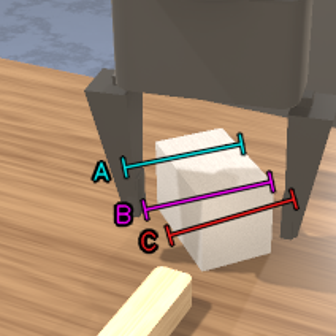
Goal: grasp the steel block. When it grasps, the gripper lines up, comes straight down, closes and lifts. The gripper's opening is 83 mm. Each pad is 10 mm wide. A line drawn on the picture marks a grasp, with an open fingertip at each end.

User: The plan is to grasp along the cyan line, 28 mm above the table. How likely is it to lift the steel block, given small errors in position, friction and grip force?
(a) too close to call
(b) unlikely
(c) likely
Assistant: b
